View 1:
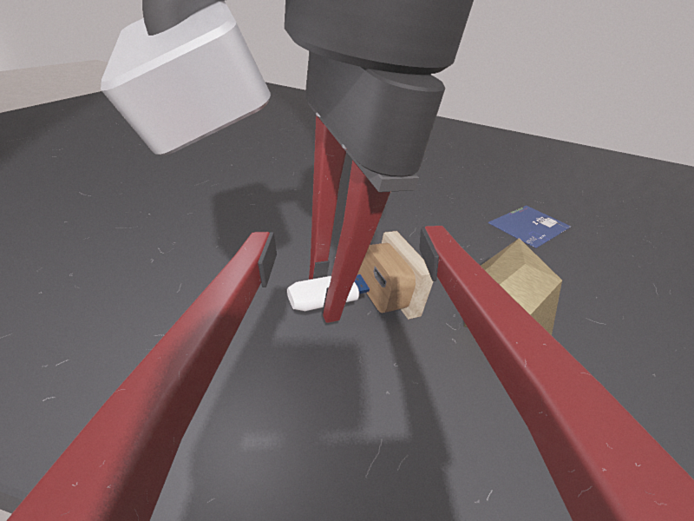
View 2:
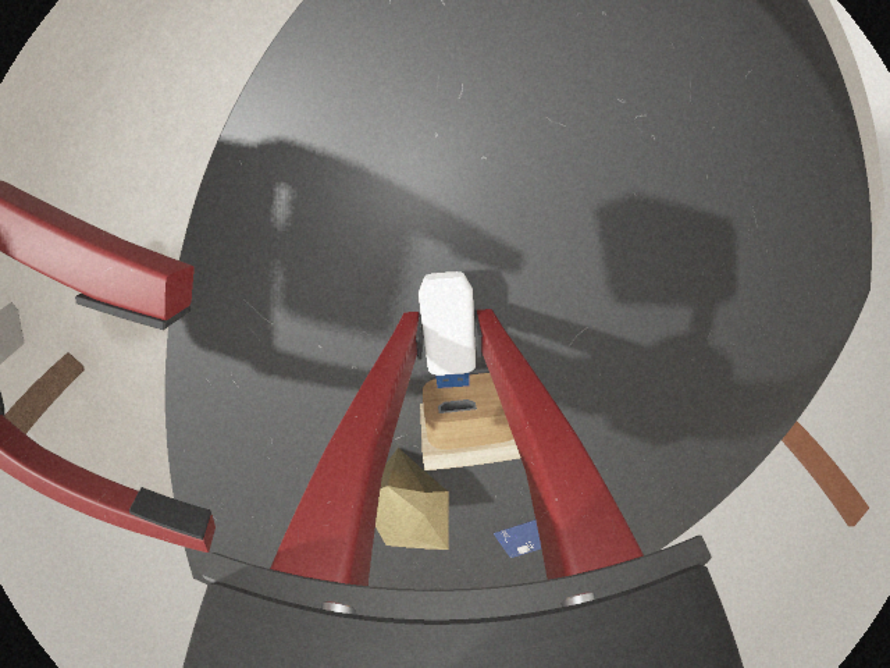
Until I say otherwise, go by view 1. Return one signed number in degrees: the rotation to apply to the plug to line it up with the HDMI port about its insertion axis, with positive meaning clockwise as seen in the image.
-5
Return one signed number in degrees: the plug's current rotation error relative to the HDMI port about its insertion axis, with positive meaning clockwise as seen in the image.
5
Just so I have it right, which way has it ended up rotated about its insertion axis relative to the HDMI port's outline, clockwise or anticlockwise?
Clockwise
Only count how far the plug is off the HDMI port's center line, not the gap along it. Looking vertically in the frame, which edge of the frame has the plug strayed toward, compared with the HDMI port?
The bottom edge
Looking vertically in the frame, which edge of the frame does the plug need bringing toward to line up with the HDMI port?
The top edge
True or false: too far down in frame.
True
